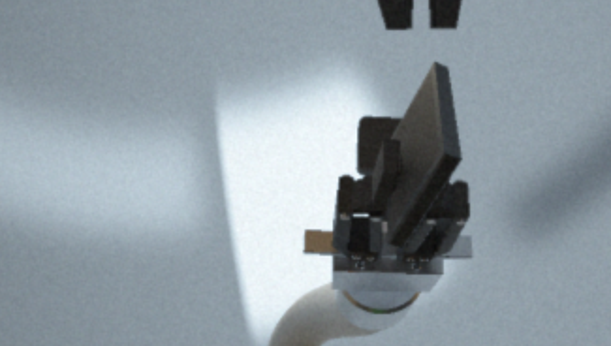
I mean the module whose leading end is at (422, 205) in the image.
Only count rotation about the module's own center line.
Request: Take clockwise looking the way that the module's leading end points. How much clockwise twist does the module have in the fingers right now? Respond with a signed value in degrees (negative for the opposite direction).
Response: -19

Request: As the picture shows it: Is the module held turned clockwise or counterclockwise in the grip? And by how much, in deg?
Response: clockwise, 19 degrees

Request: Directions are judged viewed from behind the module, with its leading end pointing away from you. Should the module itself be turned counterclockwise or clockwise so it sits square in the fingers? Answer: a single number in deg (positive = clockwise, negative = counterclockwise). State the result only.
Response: +19

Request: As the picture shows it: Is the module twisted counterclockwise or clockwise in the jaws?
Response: clockwise
